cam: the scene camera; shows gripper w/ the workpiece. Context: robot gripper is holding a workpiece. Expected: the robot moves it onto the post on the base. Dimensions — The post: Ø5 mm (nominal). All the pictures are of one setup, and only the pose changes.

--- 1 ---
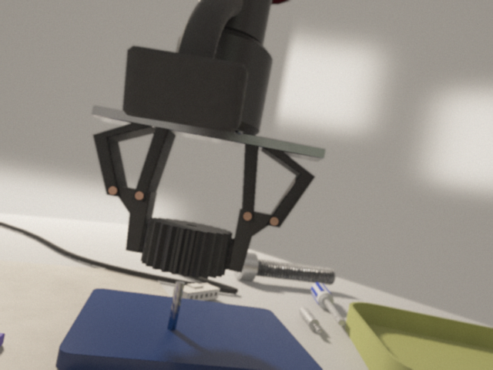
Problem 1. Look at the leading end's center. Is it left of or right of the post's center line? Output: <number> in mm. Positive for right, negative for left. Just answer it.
0
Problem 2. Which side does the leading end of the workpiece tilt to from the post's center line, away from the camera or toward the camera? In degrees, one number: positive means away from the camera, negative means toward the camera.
0
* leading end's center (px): (183, 266)
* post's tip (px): (180, 282)

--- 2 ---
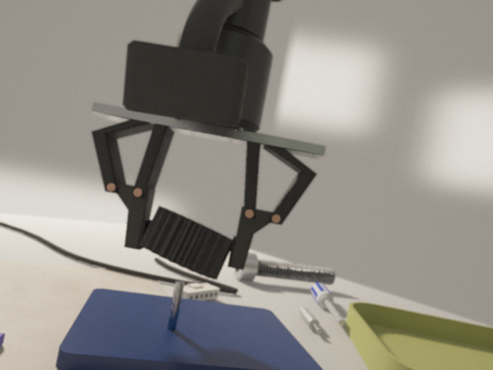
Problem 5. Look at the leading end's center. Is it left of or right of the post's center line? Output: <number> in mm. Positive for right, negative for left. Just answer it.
-3
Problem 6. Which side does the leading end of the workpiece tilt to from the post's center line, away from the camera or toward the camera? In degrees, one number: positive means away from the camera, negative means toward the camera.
-7
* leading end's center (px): (178, 261)
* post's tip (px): (180, 282)

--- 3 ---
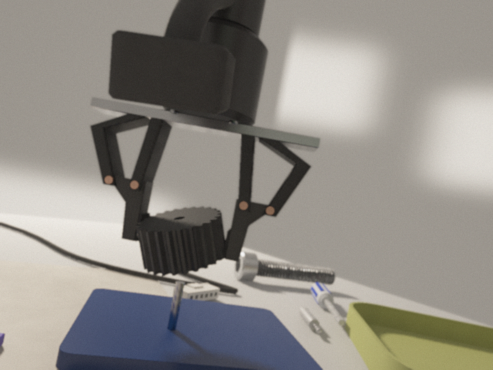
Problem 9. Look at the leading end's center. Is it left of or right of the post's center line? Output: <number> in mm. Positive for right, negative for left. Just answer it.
0
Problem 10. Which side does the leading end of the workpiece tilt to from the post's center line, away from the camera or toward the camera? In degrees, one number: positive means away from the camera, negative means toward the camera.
+12
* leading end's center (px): (185, 257)
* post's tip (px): (180, 282)

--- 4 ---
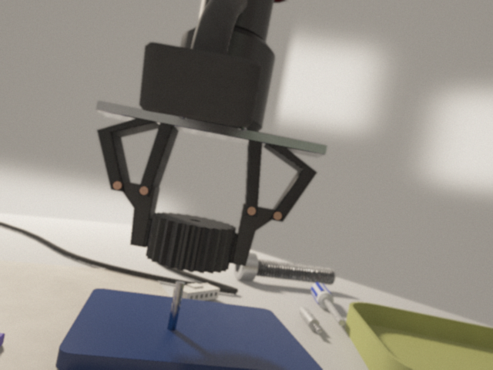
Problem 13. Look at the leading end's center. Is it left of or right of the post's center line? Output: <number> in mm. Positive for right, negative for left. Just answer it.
+2
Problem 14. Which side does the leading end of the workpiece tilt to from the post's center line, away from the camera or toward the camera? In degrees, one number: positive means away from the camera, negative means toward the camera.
+2
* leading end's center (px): (187, 260)
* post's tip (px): (180, 282)
